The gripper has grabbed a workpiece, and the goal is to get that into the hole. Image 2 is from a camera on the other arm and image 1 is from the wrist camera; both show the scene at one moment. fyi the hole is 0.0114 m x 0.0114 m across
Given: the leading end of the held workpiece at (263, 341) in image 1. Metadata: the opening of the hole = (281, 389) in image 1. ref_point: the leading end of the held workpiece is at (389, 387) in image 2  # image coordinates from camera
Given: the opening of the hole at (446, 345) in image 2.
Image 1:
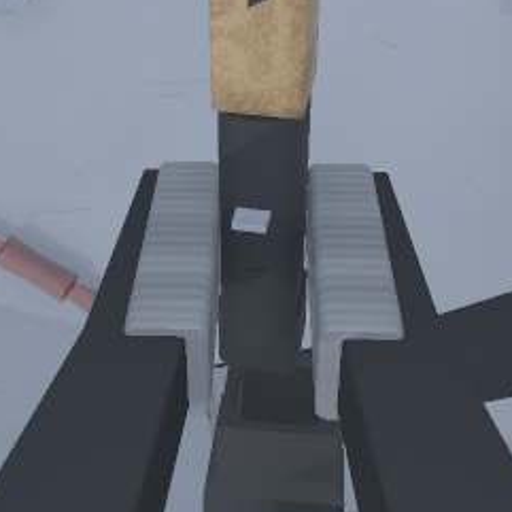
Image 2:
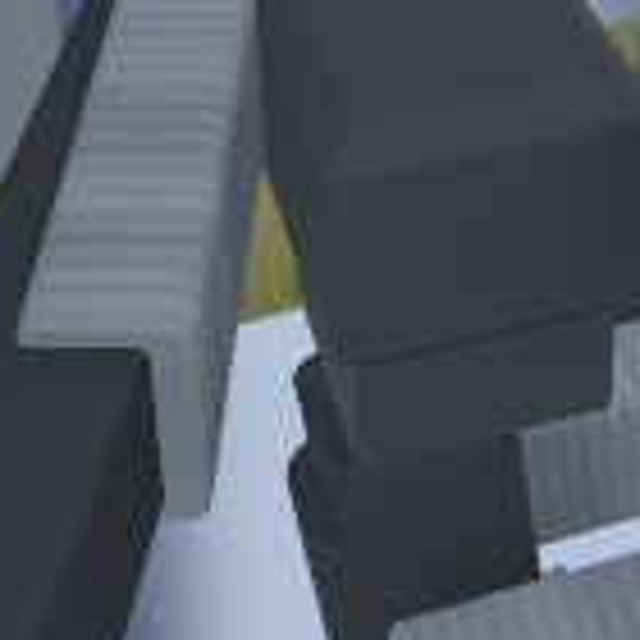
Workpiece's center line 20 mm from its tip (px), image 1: (264, 224)
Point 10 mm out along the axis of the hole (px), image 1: (284, 328)
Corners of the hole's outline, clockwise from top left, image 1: (243, 358), (323, 365), (322, 424), (234, 416)
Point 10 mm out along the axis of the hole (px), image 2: (447, 462)
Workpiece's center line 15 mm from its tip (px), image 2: (420, 539)
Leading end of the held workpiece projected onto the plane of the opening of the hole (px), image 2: (388, 323)
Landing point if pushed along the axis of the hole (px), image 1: (261, 373)

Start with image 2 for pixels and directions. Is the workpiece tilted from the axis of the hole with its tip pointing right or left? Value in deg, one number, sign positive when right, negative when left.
-7

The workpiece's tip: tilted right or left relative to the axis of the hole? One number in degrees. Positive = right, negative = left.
-7

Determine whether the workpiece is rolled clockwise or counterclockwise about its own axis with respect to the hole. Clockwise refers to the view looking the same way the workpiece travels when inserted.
Clockwise

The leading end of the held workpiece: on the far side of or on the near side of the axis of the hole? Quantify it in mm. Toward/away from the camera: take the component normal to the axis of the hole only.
1.9 mm to the far side

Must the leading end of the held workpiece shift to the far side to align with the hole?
No

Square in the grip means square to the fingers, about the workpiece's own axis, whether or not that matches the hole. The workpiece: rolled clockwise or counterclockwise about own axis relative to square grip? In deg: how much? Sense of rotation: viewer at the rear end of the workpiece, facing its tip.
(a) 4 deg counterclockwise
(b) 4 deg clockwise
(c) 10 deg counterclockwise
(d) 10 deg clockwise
d

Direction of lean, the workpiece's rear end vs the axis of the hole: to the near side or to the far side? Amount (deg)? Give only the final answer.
3 deg to the far side

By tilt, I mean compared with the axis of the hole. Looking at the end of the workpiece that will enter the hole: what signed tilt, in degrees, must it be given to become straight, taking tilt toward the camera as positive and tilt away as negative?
-3°

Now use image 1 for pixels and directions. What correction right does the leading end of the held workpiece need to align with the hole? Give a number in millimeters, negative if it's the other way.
2.8

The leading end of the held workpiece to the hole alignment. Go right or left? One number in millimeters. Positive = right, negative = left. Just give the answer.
2.8

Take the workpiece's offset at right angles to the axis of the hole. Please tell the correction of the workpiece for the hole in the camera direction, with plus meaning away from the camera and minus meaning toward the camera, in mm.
-3.0 mm

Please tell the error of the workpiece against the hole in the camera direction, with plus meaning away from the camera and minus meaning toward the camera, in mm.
+3.0 mm
